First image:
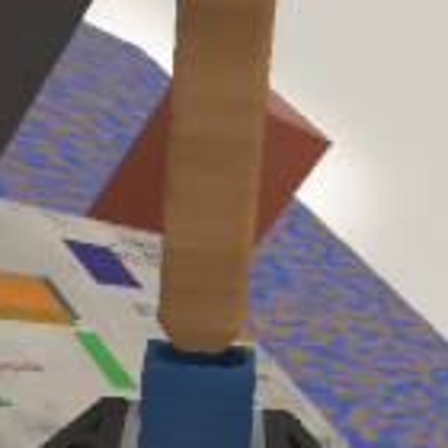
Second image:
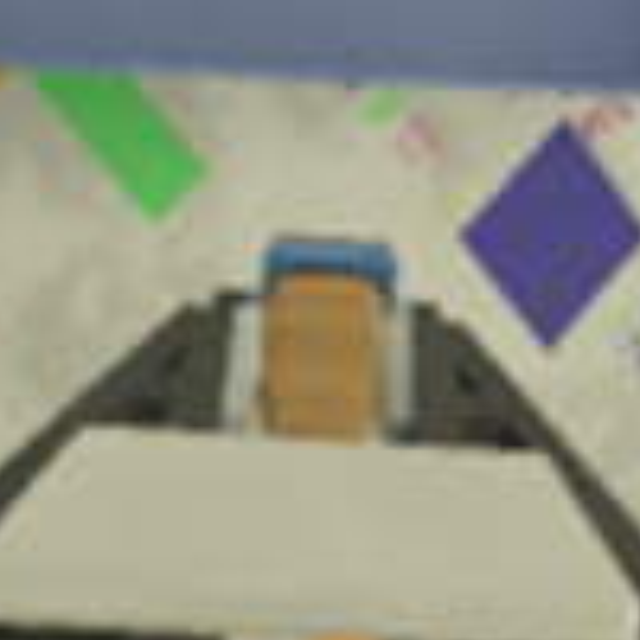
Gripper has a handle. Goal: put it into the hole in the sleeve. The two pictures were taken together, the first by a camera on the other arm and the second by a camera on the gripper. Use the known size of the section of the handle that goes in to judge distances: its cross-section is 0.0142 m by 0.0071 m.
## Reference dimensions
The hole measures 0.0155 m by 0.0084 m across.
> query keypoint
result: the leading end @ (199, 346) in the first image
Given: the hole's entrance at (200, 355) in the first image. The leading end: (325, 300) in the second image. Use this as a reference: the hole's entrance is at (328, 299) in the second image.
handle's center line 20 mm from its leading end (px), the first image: (208, 229)
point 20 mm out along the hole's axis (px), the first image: (210, 238)
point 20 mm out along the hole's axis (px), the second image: (327, 313)
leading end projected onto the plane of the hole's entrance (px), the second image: (325, 299)
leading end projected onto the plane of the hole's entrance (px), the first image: (198, 355)
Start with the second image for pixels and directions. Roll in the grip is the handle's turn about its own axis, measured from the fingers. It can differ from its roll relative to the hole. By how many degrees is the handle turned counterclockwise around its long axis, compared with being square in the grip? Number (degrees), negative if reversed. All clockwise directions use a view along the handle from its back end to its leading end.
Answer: 0
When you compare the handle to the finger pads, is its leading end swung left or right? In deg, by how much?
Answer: 0°
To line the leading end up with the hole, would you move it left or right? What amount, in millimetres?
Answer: 0.3 mm right
